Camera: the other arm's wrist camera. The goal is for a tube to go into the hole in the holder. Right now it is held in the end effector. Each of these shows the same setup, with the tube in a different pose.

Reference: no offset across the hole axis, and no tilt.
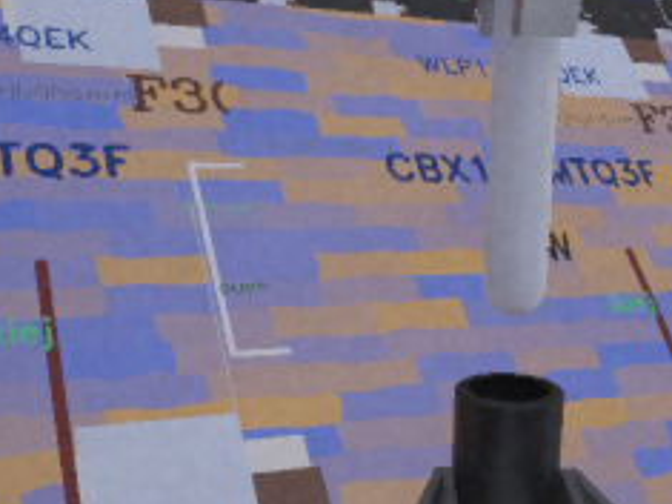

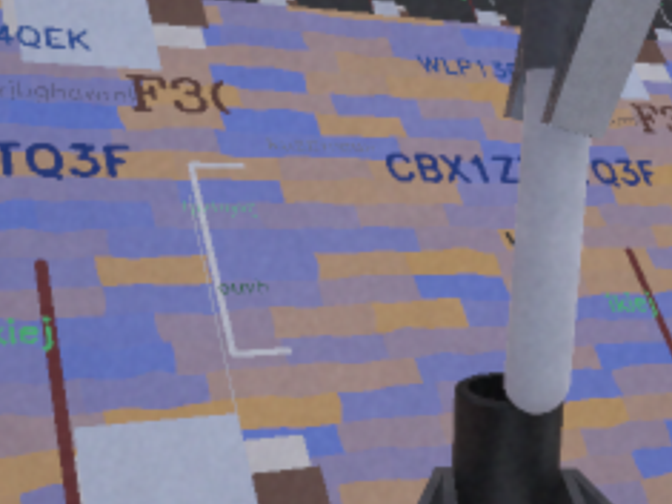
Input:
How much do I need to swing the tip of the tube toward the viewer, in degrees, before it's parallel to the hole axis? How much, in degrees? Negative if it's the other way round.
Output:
-8.9

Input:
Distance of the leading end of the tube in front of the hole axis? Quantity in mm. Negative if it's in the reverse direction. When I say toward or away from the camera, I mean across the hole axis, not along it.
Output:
10.7
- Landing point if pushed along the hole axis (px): (534, 414)

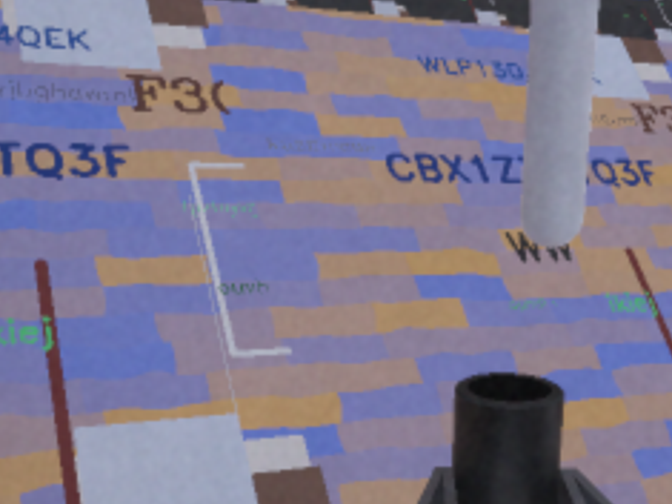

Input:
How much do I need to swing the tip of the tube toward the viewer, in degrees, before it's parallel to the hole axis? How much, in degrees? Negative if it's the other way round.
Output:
0.0

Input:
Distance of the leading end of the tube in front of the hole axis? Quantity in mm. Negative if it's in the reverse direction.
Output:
-2.1
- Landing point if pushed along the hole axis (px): (541, 385)

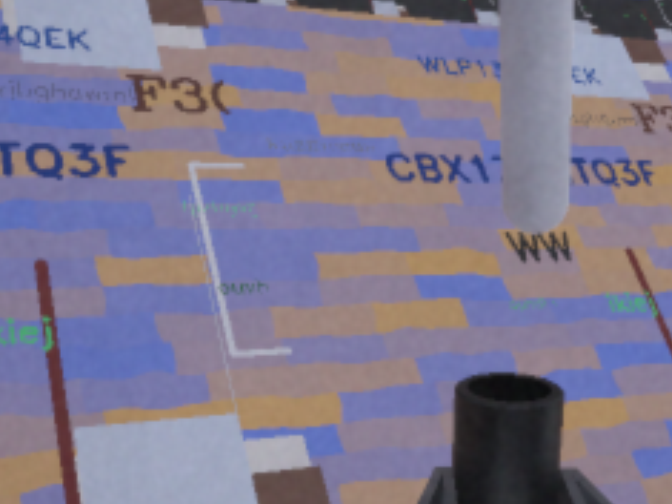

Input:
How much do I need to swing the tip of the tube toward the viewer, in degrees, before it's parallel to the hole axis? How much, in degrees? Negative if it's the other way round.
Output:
13.0

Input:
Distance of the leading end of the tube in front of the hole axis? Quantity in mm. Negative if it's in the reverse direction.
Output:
5.1
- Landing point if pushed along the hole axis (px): (525, 400)

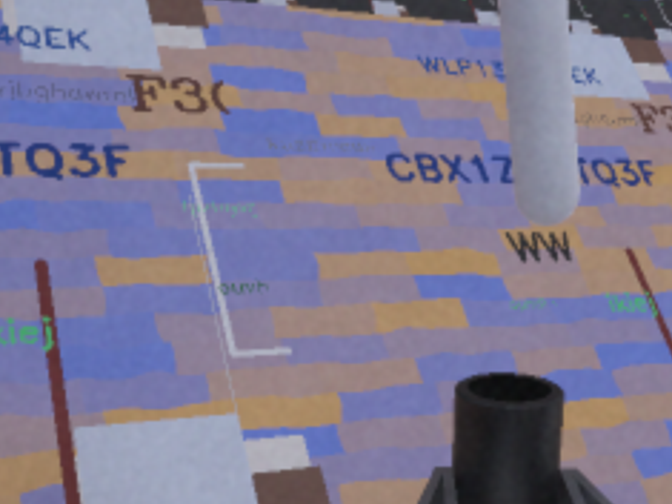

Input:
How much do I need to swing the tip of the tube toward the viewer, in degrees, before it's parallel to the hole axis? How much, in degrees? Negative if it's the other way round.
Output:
-2.7

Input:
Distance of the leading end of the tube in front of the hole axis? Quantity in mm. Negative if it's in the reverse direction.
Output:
2.0
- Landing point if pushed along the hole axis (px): (539, 394)

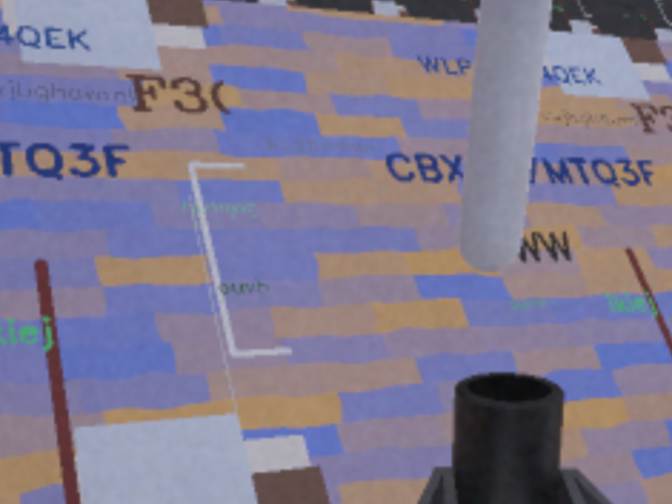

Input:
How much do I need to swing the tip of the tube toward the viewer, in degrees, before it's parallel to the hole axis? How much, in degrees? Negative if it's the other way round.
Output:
8.4

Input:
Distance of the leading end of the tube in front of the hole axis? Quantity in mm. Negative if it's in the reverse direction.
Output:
1.8
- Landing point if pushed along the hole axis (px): (481, 390)

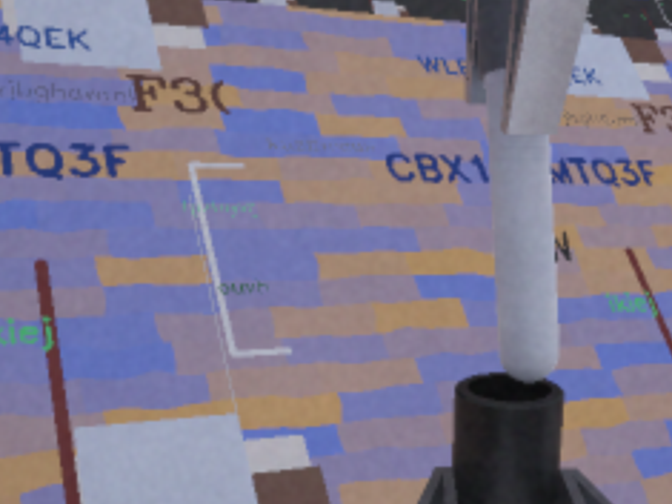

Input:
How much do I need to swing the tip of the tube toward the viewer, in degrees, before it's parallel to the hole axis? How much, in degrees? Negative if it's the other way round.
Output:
-14.2

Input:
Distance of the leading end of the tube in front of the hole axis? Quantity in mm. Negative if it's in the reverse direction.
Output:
-0.9
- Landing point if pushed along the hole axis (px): (530, 387)

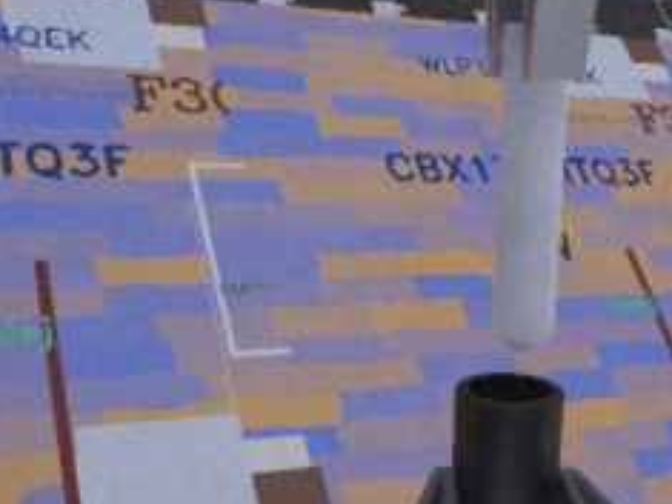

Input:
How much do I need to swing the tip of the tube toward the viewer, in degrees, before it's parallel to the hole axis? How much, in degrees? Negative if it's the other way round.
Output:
0.1

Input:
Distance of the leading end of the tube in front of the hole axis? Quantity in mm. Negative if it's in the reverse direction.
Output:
-0.7
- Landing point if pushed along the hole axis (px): (519, 387)
